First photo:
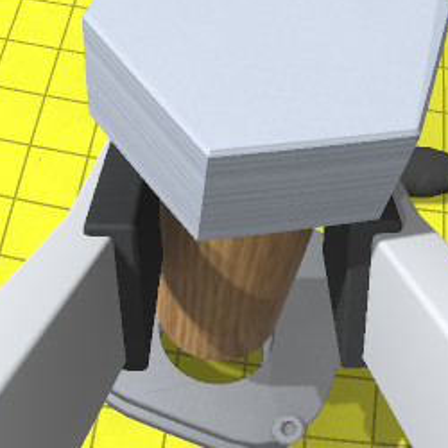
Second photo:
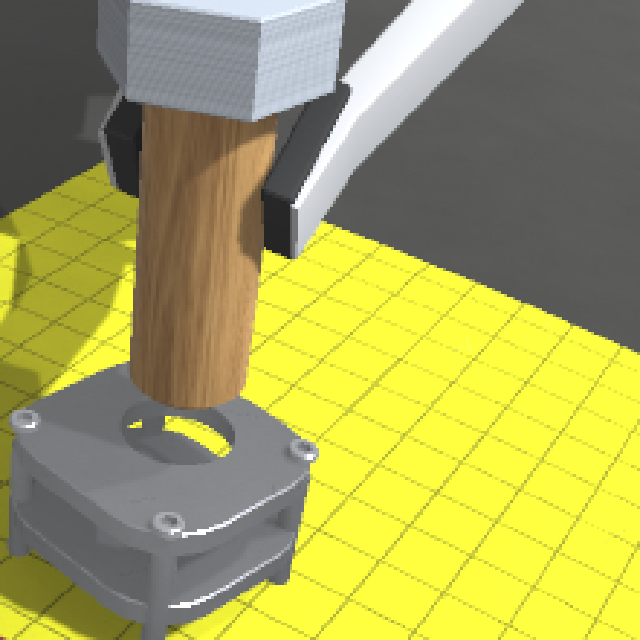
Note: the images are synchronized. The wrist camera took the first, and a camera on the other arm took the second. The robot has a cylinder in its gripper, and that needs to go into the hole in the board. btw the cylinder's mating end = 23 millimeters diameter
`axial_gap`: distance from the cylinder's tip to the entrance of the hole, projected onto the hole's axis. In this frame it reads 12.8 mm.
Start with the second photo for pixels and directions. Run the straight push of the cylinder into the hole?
Not yet. Tilt the cylinder's top 4° further from the camera, pivoting on its tip. Shift the cylinder 0.7 mm to the left and 0.8 mm further from the camera. Then guide it straight in.
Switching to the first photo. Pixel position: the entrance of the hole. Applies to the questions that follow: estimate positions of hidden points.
[217, 328]
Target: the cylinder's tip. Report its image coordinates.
[217, 306]
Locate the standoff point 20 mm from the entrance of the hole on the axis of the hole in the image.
[225, 297]
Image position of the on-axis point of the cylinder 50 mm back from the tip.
[245, 171]
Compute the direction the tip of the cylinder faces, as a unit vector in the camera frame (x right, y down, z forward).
[-0.12, 0.66, 0.74]
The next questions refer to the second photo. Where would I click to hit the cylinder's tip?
[187, 380]
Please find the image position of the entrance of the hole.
[177, 430]
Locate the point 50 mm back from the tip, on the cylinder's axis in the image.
[207, 153]
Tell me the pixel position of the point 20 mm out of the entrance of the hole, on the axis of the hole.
[188, 346]
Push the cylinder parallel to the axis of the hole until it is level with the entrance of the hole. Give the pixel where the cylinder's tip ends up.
[180, 432]
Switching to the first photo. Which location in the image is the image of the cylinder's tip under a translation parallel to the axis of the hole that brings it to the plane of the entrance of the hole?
[212, 325]
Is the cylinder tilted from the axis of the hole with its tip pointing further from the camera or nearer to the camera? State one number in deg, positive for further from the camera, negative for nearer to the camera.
-4
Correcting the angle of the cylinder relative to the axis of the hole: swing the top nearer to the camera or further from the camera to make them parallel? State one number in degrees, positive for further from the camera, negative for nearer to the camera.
-4
